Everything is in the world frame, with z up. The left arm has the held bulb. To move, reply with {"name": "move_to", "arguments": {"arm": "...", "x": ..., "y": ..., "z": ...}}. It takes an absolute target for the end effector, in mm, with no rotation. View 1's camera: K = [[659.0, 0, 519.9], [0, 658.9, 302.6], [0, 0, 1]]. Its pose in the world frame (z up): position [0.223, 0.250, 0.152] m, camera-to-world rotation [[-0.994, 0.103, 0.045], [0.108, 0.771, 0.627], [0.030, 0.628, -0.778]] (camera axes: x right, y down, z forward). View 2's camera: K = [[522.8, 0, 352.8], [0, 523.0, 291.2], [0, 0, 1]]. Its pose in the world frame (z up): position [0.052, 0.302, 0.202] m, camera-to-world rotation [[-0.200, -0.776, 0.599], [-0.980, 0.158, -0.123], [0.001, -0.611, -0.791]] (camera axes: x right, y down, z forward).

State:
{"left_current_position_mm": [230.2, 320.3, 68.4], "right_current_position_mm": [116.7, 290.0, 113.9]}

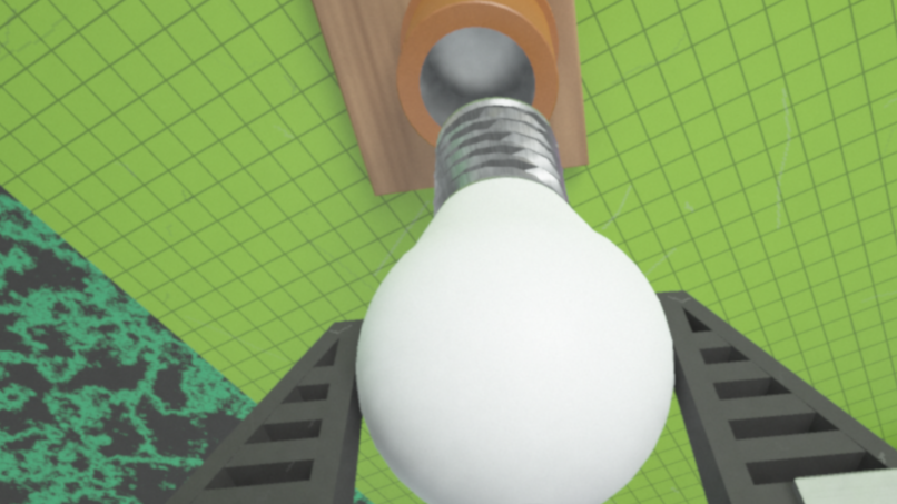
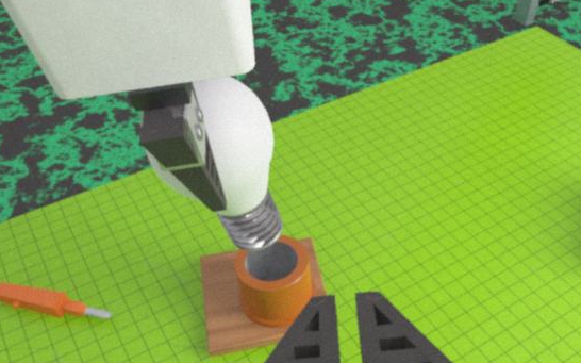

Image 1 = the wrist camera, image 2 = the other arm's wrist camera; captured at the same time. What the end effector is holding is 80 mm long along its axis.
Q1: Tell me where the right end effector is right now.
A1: [116.7, 290.0, 113.9]
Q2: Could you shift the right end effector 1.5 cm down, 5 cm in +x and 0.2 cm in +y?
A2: {"name": "move_to", "arguments": {"arm": "right", "x": 166.7, "y": 292.0, "z": 98.9}}
